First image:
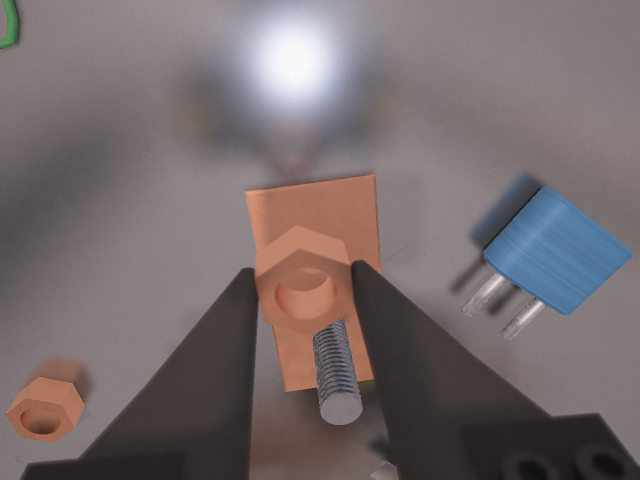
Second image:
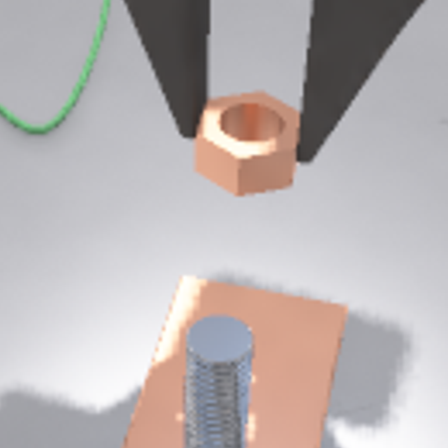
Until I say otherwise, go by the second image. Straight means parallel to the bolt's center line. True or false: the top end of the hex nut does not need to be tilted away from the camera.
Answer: False
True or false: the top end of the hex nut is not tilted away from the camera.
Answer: True
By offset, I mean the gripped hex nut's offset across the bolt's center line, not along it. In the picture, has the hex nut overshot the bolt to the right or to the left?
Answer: It has overshot to the right.
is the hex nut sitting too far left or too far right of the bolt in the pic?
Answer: too far right
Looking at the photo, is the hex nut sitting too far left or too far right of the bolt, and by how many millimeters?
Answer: Too far right, 3.2 mm
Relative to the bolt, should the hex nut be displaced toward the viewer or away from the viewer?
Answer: Toward the viewer
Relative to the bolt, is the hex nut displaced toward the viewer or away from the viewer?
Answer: Away from the viewer
